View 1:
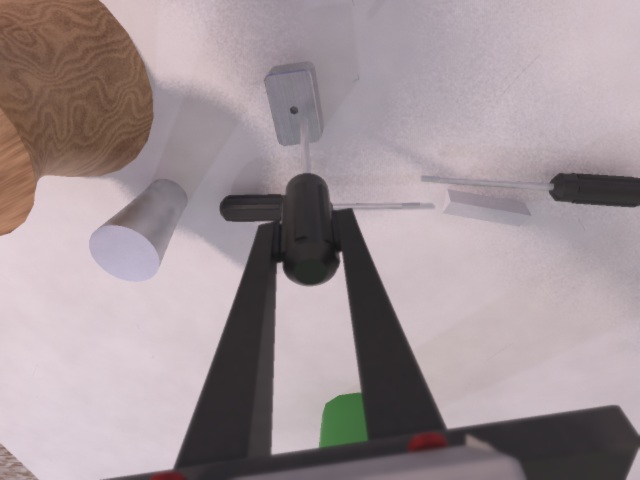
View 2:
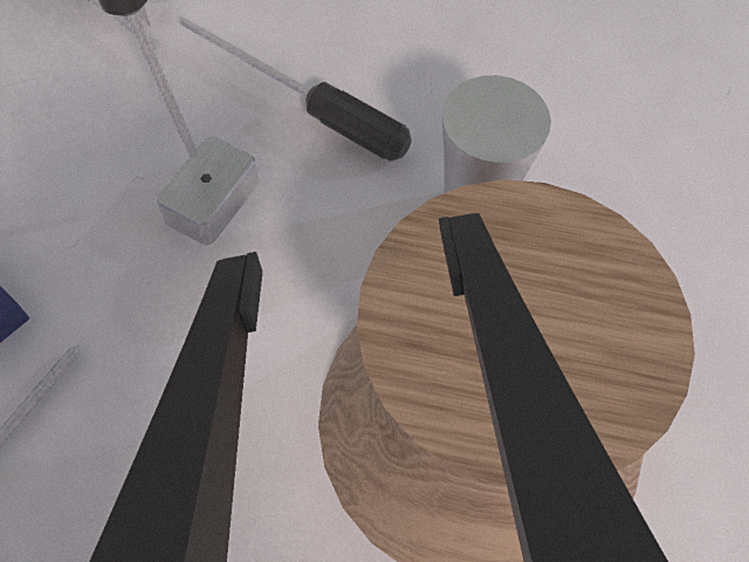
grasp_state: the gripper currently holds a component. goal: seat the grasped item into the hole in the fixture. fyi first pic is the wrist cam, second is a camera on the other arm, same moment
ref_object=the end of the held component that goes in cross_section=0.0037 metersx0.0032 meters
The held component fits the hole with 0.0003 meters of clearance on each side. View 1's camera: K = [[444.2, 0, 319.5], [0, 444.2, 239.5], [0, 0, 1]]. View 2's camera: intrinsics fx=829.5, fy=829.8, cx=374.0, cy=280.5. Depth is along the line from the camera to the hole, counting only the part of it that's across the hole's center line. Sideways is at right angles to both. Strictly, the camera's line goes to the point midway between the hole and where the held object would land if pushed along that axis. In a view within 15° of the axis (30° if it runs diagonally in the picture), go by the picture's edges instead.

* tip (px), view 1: (303, 119)
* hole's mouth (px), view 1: (294, 110)
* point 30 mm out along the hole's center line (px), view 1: (283, 134)
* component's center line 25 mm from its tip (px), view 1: (304, 140)
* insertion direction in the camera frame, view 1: [0.10, -0.58, 0.81]
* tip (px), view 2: (193, 154)
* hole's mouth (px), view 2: (206, 178)
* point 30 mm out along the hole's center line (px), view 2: (192, 129)
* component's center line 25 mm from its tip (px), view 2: (173, 107)
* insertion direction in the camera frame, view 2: [-0.02, 0.45, 0.89]
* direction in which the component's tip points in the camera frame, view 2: [0.10, 0.52, 0.85]
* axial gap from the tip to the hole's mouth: 8 mm
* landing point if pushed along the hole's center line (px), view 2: (197, 167)
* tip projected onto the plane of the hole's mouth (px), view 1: (306, 113)
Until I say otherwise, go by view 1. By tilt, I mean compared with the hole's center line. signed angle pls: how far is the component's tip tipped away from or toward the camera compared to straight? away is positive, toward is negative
+4°
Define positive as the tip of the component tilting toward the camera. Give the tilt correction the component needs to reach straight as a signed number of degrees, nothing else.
4
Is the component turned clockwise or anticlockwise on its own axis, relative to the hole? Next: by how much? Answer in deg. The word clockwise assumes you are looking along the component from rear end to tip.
Can't tell exactly from this view: probably between 4 degrees clockwise and 27 degrees anticlockwise. A closer look or another angle would help.
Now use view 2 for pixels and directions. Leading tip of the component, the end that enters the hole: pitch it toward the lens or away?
Away
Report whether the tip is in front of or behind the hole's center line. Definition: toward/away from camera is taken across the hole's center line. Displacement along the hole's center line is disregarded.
behind
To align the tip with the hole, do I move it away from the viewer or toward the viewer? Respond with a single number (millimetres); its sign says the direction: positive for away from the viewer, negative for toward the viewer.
-6
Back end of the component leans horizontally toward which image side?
Left
